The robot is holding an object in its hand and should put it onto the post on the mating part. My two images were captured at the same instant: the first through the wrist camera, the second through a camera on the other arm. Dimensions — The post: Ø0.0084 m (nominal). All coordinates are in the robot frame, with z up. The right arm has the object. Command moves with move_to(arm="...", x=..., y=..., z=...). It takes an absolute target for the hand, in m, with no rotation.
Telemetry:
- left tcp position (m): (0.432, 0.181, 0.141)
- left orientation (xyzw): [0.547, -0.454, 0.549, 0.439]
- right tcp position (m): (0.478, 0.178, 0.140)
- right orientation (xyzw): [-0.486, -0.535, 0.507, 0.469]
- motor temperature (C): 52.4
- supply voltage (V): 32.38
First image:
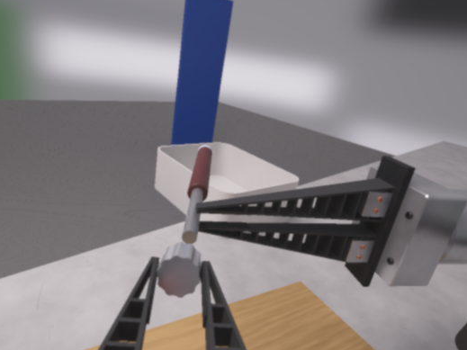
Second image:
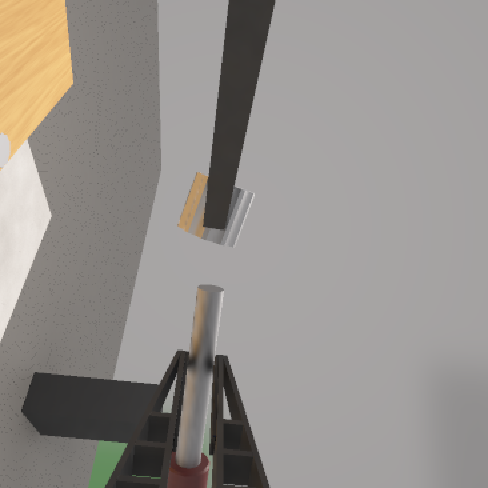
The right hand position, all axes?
(0.478, 0.178, 0.140)
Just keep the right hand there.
move_to(arm="right", x=0.478, y=0.178, z=0.140)
